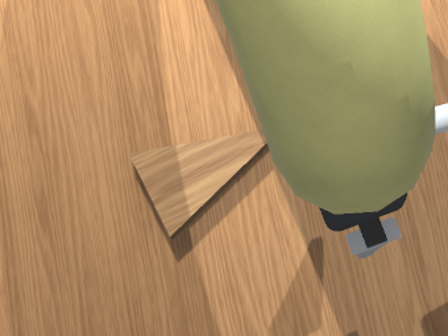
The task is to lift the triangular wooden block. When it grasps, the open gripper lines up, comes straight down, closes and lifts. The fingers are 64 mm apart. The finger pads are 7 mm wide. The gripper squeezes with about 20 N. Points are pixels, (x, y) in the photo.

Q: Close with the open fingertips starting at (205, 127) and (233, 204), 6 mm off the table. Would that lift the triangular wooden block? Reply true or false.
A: true
